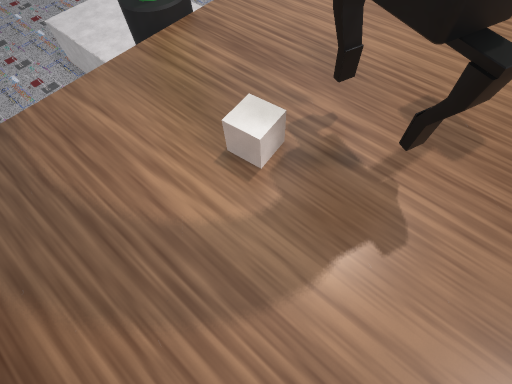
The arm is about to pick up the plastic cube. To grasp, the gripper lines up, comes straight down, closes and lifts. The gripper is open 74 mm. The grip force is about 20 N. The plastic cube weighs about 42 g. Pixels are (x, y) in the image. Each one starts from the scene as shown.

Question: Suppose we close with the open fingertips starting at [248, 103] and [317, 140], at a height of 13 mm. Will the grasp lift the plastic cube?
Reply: No

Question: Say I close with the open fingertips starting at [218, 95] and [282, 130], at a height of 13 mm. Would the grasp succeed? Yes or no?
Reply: No

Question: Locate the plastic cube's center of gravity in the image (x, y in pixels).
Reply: [255, 131]
